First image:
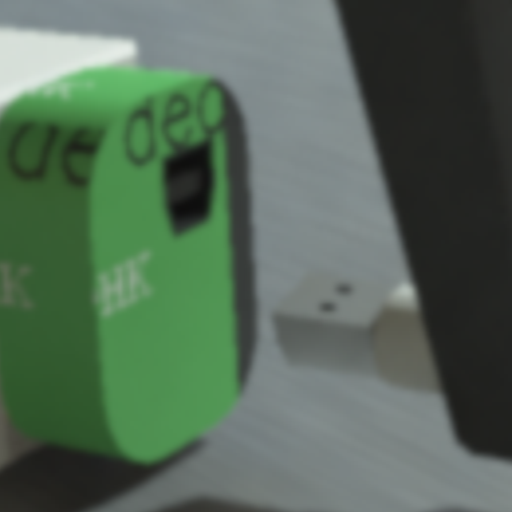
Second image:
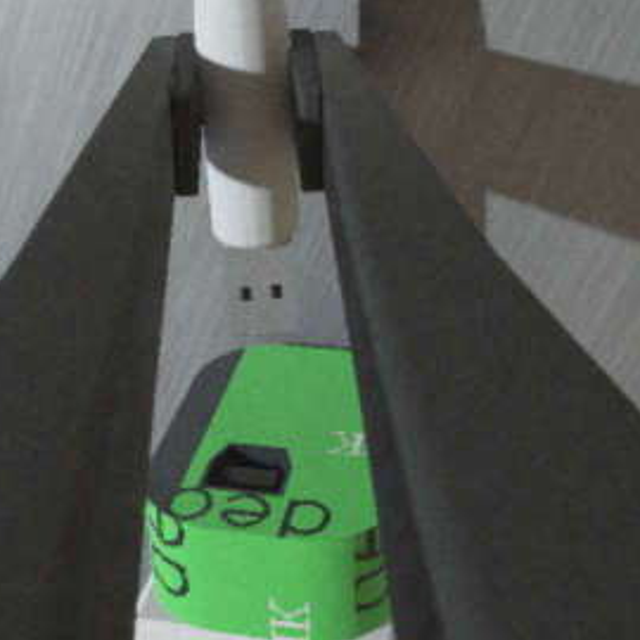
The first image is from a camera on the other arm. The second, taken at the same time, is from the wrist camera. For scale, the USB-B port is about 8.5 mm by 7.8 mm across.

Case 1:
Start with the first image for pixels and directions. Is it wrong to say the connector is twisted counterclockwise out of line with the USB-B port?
No
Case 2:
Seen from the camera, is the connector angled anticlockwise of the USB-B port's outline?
Yes
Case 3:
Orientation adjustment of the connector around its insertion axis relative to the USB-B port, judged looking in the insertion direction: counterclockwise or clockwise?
clockwise
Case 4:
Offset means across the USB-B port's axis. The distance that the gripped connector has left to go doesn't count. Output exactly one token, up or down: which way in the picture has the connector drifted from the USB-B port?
down
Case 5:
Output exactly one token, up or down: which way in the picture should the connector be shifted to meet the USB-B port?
up
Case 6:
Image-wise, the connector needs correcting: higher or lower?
Higher
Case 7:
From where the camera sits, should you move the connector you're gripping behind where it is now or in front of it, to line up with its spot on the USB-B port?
In front
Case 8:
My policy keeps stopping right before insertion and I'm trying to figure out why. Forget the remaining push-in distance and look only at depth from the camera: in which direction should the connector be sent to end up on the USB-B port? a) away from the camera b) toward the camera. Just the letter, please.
b
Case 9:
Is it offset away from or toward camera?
Away
